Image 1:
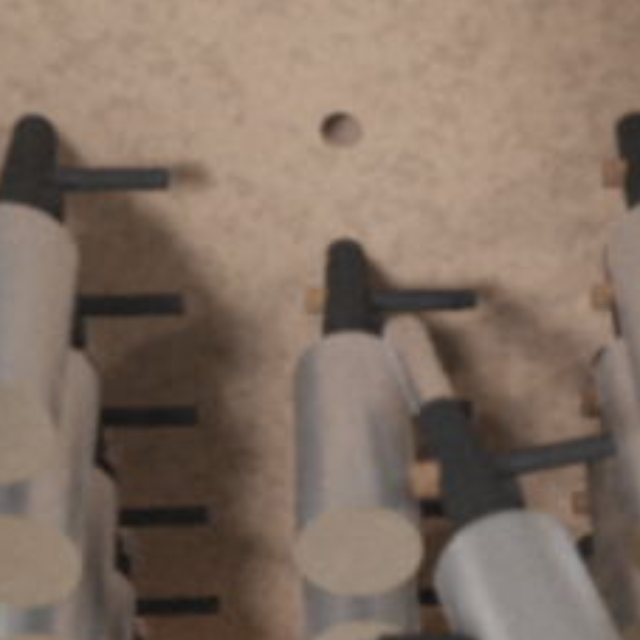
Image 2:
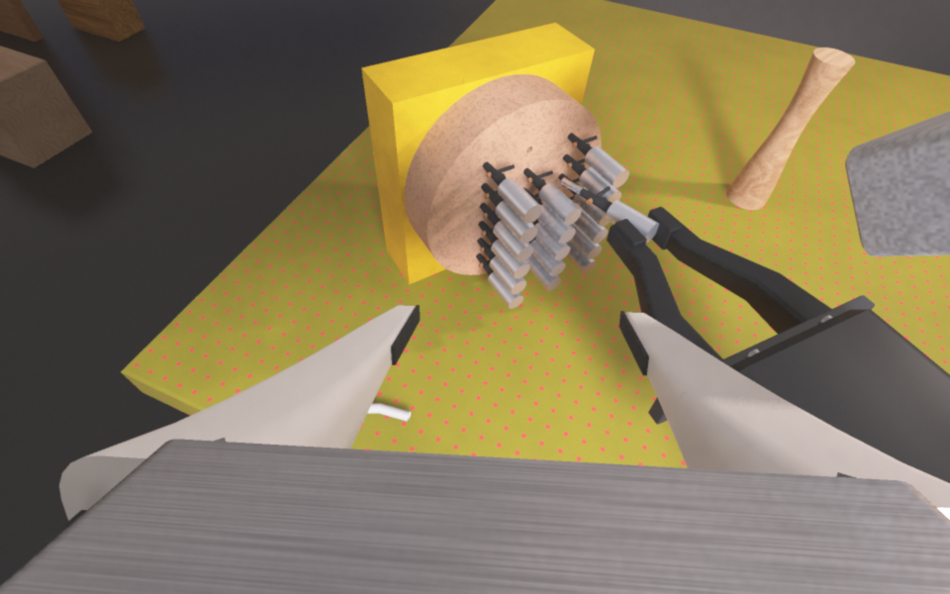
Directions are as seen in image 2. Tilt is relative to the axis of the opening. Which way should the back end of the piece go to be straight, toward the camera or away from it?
Toward the camera, by 4°.

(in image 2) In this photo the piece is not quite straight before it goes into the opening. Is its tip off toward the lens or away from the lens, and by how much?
Toward the lens, 4°

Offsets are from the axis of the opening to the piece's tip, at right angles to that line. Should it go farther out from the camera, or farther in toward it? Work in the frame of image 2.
Farther in toward the camera, 6 mm.

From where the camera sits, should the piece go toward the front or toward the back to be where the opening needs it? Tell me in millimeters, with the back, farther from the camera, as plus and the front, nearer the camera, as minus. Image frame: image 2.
-6 mm

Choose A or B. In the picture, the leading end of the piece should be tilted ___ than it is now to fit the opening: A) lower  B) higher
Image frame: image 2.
B
